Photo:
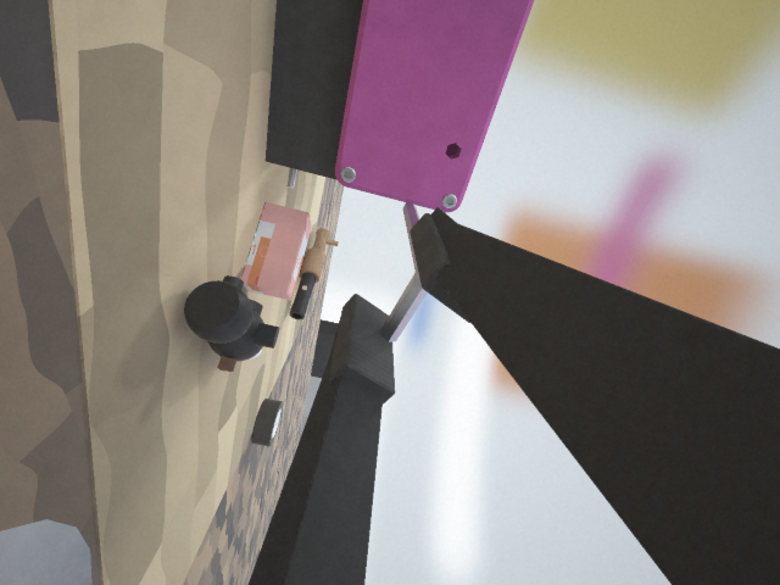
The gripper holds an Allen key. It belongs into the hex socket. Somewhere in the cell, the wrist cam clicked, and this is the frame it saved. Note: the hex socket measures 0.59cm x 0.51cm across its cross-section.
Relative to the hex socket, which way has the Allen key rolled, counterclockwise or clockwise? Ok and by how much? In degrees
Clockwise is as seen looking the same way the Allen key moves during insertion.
13 degrees clockwise
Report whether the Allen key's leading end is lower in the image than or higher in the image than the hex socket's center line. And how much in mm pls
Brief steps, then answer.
Tip at [409, 208], hex socket at [453, 151]
Gap along the axis ≈ 0.2 mm
Pushed straight in, it lands at [409, 207]
Its miss has a component of 56.8 px down in the image
Scale that way ≈ 2.72 px/mm
Offset = 56.8 / 2.72 = 20.9 mm
So: 20.9 mm lower
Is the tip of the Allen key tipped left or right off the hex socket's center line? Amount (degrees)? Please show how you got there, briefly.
Tip at [409, 208]
20 mm back along its center line: [413, 223]
If it were straight, that would be at [411, 224]
The difference has a component of 2.1 px right
At about 2.92 px/mm, that's 2.1 / 2.92 = 0.7 mm
Its tail end leans asin(0.7 / 20) = 2° that way, so its tip points left
So: 2 degrees left
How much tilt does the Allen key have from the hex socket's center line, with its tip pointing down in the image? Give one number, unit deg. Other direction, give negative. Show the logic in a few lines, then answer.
Tip at [409, 208]
20 mm back along its center line: [413, 223]
If it were straight, that would be at [411, 224]
The difference has a component of 0.7 px up in the image
At about 2.82 px/mm, that's 0.7 / 2.82 = 0.2 mm
Its tail end leans asin(0.2 / 20) = 1° that way, so its tip points down in the image
So: +1
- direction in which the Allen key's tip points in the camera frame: [-0.02, -0.48, 0.87]
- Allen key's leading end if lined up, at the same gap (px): [453, 151]
